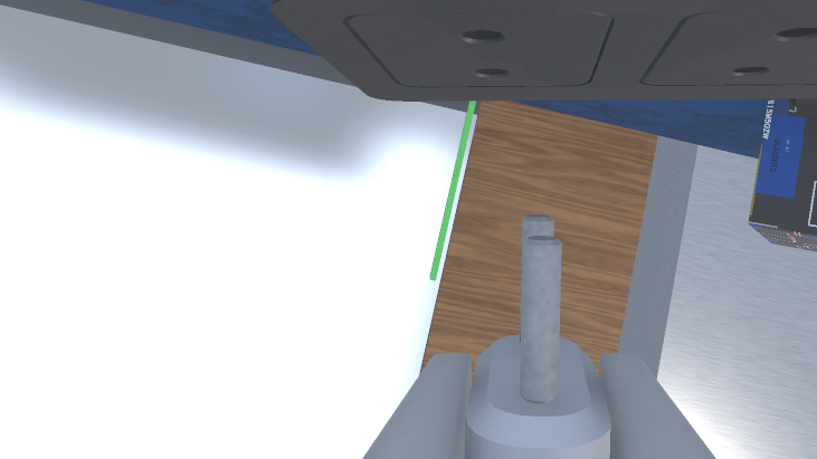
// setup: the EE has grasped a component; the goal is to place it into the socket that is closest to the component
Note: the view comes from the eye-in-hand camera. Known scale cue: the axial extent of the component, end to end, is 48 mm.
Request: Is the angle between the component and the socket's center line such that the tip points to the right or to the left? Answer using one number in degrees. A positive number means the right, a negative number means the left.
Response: 1
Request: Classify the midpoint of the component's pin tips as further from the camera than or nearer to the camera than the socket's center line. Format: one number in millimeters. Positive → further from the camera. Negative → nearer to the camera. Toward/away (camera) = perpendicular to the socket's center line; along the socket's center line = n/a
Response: -2.0
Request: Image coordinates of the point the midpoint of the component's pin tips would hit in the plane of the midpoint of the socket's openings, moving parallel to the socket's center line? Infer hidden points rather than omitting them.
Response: [538, 53]
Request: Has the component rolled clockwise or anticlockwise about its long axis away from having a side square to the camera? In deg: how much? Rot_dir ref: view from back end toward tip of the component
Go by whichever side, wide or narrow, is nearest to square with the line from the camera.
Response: clockwise, 2°
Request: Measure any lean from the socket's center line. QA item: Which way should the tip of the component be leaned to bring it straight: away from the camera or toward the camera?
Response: The tip should be leaned 9° away from the camera.
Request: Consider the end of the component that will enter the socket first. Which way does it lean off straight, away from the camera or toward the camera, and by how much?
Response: Toward the camera, 9°
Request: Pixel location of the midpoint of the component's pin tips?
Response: [540, 225]
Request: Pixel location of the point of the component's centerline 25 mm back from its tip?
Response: [535, 421]
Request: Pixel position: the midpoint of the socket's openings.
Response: [487, 57]
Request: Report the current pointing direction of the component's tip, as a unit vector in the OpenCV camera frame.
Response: [0.02, -1.00, -0.01]
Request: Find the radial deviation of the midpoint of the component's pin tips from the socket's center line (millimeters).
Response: 7.2 mm
